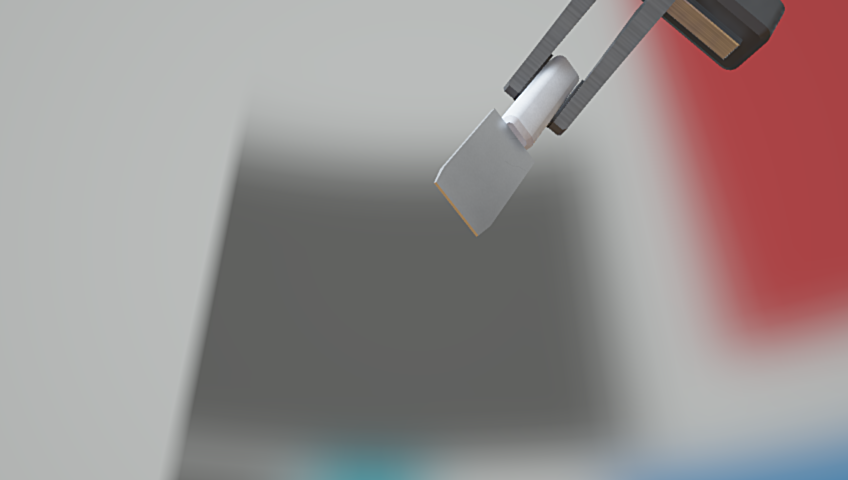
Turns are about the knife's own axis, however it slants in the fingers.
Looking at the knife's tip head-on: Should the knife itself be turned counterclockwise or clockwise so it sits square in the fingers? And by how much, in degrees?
15 deg counterclockwise

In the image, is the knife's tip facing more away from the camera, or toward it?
Toward
